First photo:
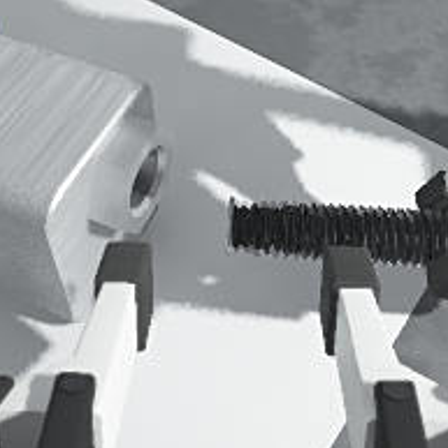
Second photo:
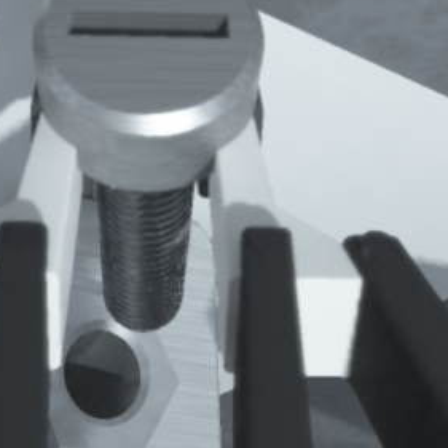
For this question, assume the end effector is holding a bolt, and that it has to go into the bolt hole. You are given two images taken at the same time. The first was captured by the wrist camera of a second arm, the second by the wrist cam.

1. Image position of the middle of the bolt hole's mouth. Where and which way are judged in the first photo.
[148, 181]
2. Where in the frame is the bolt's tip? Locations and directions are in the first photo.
[227, 225]
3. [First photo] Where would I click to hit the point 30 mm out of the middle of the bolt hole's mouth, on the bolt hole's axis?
[231, 212]
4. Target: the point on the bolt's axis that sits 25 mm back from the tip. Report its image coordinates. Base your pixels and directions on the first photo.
[303, 230]
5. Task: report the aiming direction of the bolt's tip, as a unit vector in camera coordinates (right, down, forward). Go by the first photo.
[-1.00, -0.06, 0.01]
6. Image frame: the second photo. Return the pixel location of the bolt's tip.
[143, 291]
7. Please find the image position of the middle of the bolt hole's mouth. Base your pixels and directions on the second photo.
[105, 370]
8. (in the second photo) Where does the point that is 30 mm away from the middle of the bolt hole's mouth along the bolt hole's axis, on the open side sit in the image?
[147, 331]
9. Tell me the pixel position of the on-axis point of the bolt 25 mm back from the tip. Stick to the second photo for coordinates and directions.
[144, 244]
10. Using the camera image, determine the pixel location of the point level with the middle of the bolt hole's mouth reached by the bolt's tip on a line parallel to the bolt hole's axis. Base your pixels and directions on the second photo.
[104, 331]
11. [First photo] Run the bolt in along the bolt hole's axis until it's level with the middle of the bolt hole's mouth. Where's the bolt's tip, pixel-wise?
[151, 196]
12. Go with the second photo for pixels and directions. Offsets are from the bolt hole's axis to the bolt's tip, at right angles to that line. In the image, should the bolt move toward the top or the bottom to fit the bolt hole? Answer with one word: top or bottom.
bottom
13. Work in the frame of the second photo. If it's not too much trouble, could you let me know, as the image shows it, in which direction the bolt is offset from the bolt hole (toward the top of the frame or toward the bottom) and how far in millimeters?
Toward the top of the frame, 9 mm
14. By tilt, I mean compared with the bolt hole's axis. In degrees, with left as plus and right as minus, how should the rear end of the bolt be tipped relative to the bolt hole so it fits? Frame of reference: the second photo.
-20°
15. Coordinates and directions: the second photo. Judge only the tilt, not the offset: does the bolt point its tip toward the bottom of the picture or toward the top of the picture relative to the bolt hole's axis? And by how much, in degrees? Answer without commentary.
2° down
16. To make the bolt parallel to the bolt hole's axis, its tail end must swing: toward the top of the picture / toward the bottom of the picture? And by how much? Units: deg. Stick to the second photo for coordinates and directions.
2° down
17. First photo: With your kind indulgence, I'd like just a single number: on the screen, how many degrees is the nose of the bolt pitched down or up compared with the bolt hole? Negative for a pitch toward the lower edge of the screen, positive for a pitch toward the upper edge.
-17°
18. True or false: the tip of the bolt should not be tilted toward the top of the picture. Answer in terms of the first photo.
False
